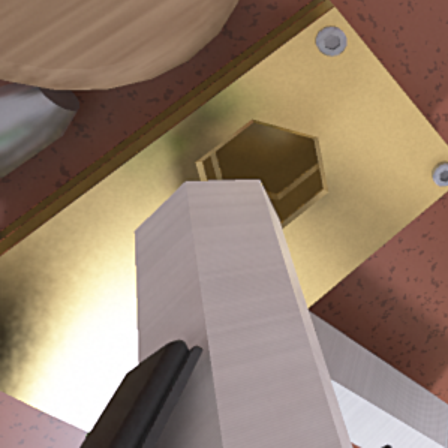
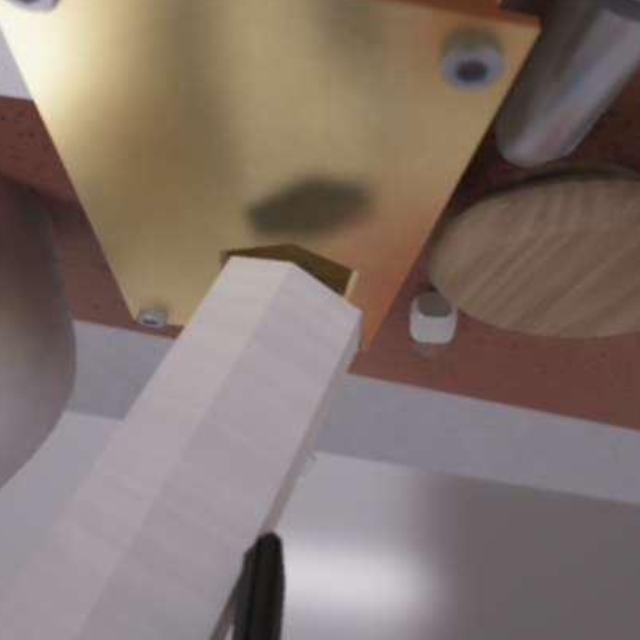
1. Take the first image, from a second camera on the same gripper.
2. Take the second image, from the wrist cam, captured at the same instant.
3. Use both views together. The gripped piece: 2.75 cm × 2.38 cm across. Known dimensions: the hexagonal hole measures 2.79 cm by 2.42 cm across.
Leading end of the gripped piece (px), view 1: (212, 224)
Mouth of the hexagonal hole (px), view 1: (266, 178)
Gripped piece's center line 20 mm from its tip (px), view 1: (226, 300)
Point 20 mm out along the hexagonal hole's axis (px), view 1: (264, 223)
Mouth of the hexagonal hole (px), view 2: (287, 278)
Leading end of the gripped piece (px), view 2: (296, 301)
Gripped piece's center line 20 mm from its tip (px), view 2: (235, 413)
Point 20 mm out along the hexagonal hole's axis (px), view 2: (269, 382)
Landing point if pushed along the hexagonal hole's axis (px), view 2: (304, 254)
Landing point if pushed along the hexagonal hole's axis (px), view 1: (217, 203)

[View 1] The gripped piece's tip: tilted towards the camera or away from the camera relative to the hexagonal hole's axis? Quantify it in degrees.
13.2° towards

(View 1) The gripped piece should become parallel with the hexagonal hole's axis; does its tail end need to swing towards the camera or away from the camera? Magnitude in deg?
13.2° towards

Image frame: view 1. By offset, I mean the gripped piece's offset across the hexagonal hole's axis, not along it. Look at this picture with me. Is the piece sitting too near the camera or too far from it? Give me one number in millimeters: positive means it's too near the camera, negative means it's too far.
-6.9 mm

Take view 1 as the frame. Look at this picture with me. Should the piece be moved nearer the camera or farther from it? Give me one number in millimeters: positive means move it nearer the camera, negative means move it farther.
+6.9 mm

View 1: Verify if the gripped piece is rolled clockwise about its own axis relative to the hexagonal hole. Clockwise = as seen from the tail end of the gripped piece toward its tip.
No

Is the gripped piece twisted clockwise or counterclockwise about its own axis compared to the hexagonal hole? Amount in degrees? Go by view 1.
7.7° counterclockwise

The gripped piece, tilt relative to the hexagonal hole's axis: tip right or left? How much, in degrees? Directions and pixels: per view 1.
13.5° left

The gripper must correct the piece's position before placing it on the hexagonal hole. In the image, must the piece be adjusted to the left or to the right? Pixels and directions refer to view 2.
To the left

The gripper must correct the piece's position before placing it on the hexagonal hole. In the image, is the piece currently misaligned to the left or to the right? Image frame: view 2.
To the right
